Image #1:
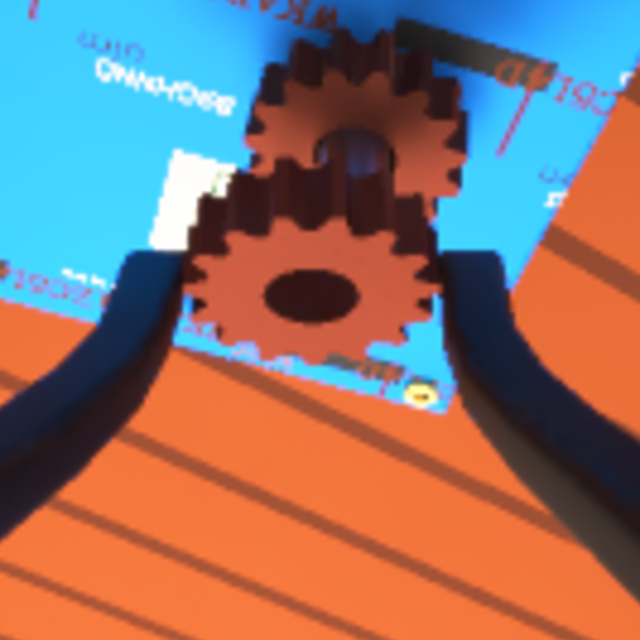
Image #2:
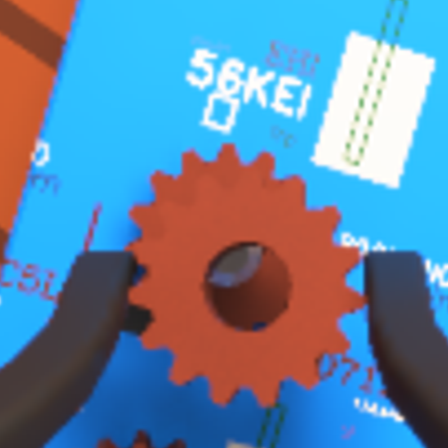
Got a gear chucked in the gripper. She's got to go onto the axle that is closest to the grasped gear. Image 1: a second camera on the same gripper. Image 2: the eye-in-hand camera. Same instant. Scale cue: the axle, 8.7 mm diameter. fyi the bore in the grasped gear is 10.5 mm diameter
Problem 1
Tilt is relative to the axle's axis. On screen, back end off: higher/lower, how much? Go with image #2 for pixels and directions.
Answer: Higher, 8°
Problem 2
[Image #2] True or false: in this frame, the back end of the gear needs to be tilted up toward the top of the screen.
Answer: False
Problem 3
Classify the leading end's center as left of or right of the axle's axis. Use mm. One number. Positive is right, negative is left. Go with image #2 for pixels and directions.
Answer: +2.9
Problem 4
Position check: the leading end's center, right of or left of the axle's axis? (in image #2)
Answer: right
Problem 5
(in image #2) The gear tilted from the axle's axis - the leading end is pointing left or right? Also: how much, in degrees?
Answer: right, 6 deg
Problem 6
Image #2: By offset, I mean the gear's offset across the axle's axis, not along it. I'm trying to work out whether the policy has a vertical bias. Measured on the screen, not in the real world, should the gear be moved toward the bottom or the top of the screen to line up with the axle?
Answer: Top
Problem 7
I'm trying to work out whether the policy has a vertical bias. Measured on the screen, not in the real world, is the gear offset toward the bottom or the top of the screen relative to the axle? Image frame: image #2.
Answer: Bottom
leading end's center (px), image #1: x=312, y=236
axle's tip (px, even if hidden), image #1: x=342, y=236
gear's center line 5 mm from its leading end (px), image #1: x=311, y=272
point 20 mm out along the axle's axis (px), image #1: x=322, y=367
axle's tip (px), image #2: x=228, y=253
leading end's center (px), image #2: x=252, y=289
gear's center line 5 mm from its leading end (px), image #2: x=249, y=287
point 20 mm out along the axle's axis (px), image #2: x=231, y=267
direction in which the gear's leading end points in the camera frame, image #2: [0.02, 0.07, 1.00]
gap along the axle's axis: 4.5 mm
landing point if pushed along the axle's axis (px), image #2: x=250, y=285
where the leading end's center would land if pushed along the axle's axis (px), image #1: x=317, y=209
